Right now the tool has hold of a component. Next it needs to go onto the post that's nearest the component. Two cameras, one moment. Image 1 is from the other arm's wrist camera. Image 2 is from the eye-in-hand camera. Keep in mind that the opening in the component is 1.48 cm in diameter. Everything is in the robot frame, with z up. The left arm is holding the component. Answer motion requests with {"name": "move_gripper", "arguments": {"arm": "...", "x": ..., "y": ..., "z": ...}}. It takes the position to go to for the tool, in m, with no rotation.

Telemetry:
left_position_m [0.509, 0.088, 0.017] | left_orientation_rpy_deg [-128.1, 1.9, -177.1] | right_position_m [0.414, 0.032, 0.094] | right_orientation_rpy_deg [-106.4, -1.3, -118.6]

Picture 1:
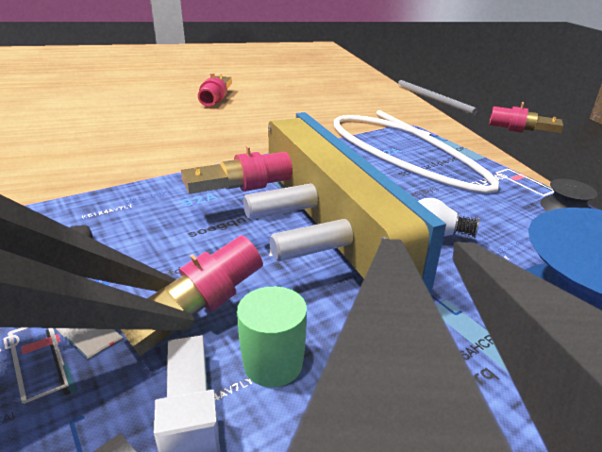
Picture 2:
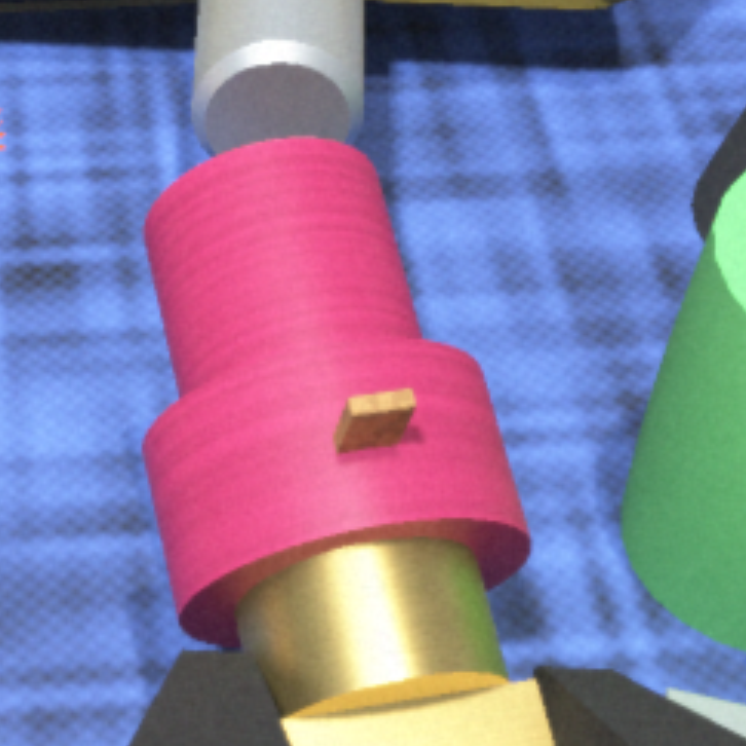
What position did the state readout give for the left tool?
[0.509, 0.088, 0.017]
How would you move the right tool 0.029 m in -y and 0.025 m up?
{"name": "move_gripper", "arguments": {"arm": "right", "x": 0.414, "y": 0.003, "z": 0.119}}
